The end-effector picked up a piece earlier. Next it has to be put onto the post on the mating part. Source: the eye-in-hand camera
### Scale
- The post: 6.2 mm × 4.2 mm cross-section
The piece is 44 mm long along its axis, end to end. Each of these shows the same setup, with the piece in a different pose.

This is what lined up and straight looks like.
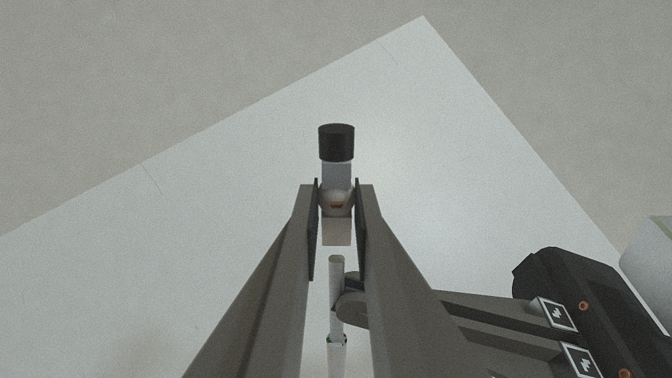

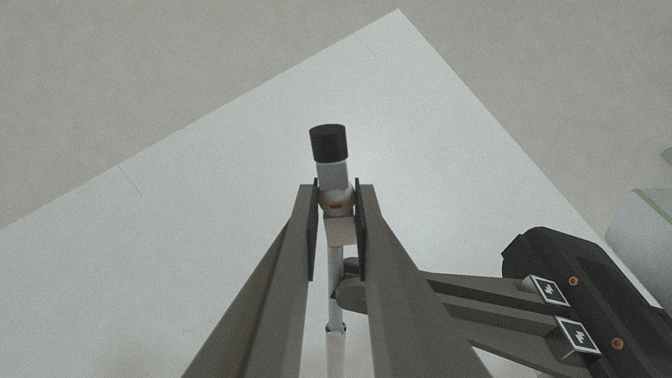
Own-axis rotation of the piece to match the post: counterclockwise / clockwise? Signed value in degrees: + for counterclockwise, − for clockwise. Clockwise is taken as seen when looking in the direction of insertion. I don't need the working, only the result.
+4
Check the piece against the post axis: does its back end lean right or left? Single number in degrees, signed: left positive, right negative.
+6
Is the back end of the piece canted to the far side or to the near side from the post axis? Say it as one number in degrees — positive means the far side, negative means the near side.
0
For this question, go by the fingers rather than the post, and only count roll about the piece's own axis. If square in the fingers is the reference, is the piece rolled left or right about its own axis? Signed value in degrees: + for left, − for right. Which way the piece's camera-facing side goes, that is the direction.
0
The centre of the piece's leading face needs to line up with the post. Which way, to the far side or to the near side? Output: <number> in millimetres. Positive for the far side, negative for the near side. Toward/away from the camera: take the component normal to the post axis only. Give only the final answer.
+2

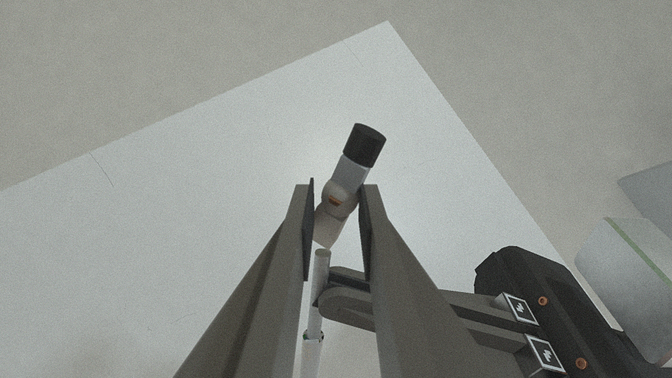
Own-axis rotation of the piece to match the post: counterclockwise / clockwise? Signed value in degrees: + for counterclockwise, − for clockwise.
+30
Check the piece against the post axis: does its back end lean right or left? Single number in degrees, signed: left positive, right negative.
-14
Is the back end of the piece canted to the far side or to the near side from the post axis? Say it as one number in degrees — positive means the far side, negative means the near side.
+2
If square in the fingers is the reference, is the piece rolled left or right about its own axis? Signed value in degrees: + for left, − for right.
+25
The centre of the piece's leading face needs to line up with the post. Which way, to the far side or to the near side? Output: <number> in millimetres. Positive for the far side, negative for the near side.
+1

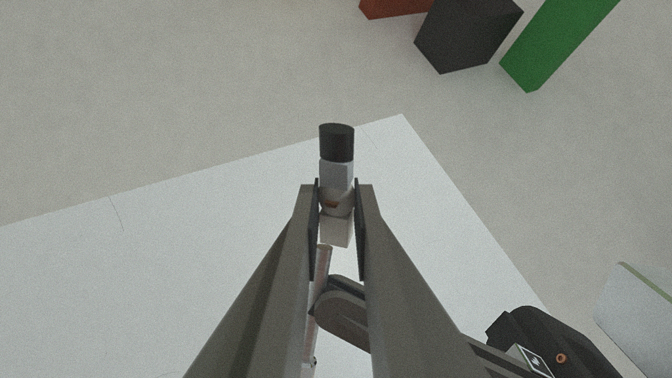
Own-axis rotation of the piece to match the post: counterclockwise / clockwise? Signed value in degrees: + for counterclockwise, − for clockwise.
+17
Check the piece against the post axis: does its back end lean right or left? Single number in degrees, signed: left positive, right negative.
+8
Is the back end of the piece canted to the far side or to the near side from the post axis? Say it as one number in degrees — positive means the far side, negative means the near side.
-17
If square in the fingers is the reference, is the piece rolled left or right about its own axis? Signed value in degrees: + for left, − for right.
+17
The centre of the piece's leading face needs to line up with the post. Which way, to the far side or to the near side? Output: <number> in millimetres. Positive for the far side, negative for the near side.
0

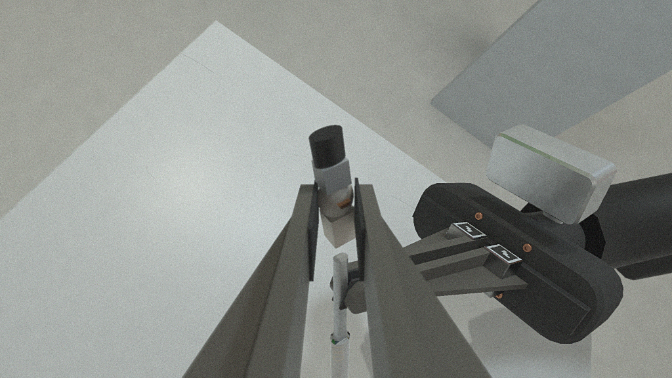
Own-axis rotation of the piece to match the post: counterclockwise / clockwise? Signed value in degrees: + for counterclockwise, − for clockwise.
+4
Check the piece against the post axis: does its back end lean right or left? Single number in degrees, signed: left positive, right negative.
+6
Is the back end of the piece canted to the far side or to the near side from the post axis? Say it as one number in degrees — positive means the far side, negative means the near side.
-4
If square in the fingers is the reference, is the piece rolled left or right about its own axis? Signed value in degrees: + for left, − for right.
-32
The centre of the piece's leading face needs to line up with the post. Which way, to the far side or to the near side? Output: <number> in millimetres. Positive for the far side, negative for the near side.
+1
